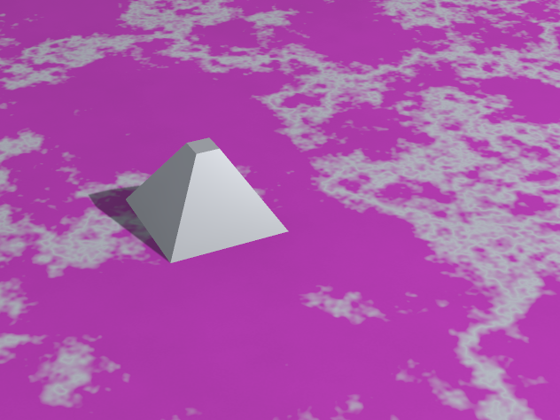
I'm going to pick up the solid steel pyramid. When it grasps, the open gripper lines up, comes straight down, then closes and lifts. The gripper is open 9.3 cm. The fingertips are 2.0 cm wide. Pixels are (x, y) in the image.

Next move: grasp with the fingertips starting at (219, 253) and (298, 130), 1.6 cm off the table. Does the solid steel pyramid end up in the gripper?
No.
